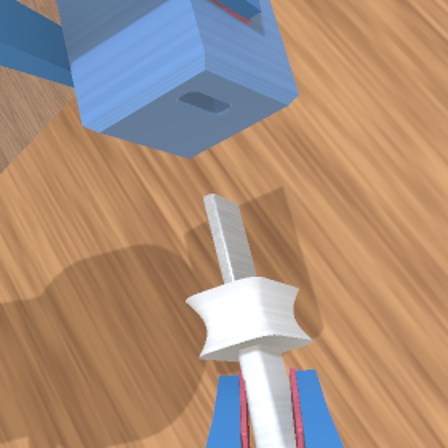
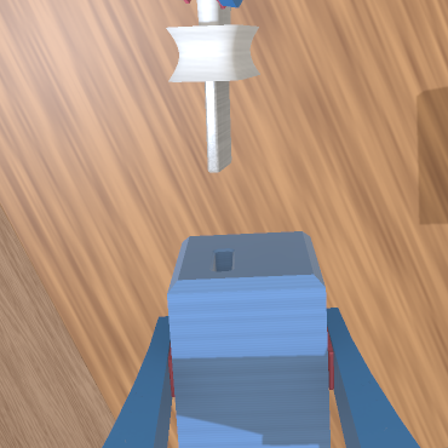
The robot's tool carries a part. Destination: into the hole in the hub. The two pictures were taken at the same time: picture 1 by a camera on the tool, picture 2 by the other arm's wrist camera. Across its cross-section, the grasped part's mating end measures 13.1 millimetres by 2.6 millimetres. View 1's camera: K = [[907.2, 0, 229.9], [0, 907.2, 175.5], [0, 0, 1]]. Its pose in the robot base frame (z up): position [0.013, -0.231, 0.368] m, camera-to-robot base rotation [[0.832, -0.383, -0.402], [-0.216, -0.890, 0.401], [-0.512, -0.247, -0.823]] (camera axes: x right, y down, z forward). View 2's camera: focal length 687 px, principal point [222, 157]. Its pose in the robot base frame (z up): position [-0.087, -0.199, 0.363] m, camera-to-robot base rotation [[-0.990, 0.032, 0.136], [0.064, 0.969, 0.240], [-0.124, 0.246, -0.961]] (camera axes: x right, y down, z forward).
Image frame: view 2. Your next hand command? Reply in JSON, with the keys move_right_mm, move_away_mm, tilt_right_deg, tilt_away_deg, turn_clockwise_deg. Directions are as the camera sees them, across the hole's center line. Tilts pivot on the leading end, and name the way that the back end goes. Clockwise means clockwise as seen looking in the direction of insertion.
{"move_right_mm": -0.7, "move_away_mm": 2.6, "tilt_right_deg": -1, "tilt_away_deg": -1, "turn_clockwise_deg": -12}

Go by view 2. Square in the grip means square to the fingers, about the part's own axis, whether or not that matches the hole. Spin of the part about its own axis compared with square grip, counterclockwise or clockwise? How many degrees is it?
22° counterclockwise
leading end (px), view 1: [220, 200]
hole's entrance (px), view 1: [205, 104]
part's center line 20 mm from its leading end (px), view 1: [244, 294]
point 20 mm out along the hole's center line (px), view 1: [227, 188]
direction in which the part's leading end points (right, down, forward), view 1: [-0.24, -0.92, 0.32]
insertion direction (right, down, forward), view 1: [-0.24, -0.90, 0.36]
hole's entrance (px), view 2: [222, 259]
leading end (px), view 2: [220, 167]
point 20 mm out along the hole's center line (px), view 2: [217, 177]
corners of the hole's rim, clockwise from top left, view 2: [214, 249], [232, 248], [231, 270], [211, 271]
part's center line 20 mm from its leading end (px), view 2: [217, 78]
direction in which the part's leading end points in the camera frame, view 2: [0.03, 0.99, 0.16]
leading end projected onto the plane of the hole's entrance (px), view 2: [225, 263]
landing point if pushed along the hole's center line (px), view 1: [195, 103]
